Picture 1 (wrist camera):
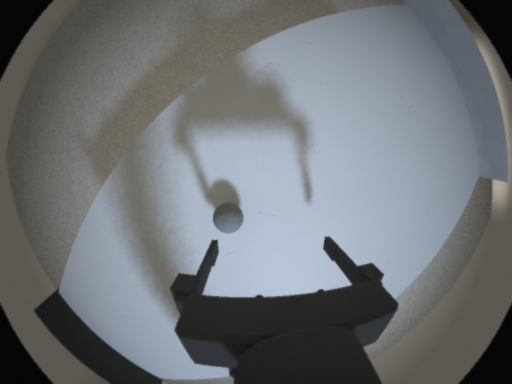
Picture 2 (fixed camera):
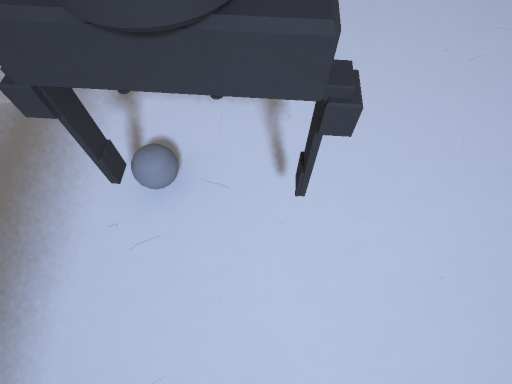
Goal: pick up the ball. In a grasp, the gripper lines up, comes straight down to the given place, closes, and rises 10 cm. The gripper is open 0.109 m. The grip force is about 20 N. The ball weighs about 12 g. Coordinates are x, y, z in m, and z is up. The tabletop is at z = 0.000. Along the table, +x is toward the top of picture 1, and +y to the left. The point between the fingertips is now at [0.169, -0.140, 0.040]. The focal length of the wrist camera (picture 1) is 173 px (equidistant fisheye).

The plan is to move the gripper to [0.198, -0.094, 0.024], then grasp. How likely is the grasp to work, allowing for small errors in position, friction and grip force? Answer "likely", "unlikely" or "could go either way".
could go either way

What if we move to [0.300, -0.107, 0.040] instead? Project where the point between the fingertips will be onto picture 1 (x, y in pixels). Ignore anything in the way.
[237, 108]

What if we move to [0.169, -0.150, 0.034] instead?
[281, 242]

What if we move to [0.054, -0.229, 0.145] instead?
[358, 370]

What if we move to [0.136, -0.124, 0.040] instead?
[256, 272]

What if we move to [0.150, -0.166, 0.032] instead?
[294, 256]

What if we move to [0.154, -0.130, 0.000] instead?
[260, 241]
